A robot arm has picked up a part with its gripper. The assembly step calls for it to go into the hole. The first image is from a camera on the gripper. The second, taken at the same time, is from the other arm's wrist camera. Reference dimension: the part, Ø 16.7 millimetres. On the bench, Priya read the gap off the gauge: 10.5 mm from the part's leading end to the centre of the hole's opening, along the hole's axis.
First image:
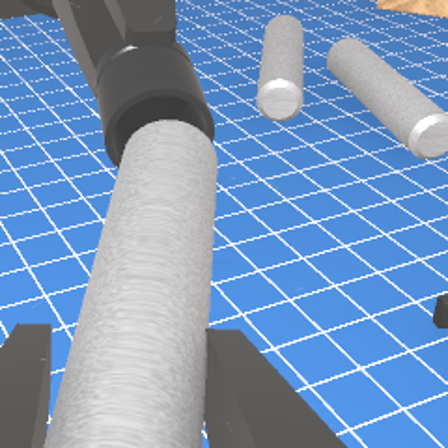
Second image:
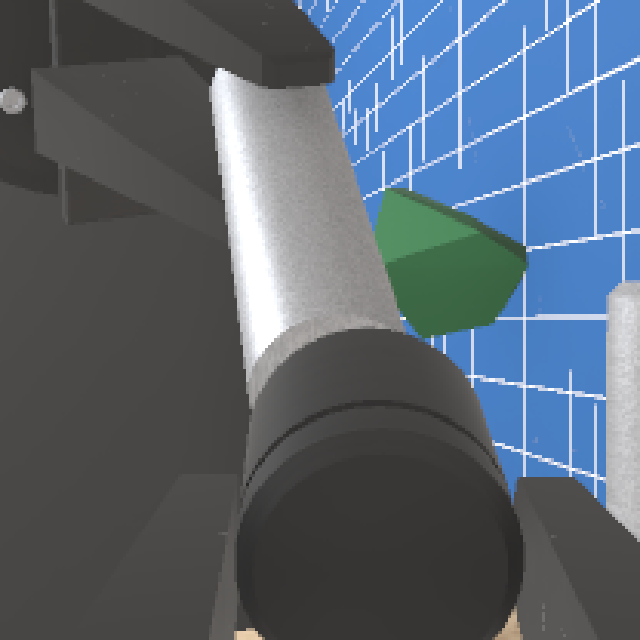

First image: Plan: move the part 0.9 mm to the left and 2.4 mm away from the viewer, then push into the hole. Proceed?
Not yet. Swing the part's rear end 11.4° to the right and 10.7° away from the viewer, pivoting on its leading end. Then make that move, and guide it straight in.
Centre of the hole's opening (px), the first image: (159, 137)
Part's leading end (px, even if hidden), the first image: (170, 157)
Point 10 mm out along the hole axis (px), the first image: (168, 167)
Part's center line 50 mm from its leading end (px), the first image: (140, 341)
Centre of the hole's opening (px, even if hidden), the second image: (367, 441)
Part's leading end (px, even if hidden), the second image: (336, 399)
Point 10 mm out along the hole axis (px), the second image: (363, 399)
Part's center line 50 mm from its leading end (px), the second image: (286, 174)
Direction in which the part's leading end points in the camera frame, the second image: [0.11, 0.48, -0.87]
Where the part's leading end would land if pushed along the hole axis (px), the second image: (338, 442)
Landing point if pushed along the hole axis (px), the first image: (161, 125)
